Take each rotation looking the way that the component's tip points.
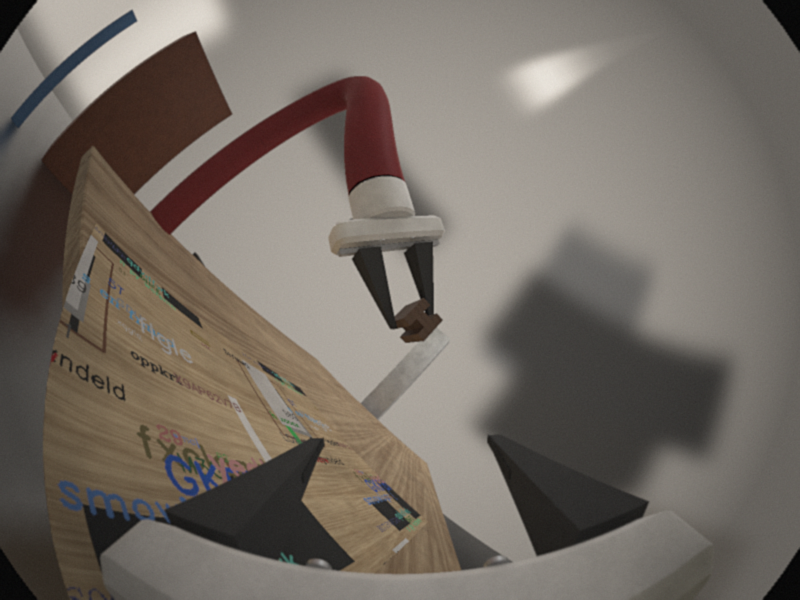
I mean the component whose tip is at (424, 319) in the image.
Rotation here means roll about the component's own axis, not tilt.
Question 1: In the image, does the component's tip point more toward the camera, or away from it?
toward

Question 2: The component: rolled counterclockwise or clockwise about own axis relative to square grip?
clockwise
